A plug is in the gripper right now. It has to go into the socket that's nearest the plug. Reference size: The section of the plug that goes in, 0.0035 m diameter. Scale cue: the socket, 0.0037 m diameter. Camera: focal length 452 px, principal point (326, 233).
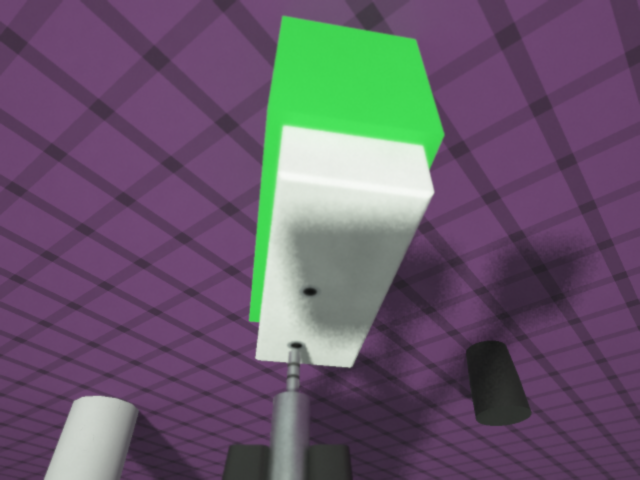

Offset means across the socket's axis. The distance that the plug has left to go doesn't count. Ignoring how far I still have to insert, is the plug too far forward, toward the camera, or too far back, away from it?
It's too far forward.
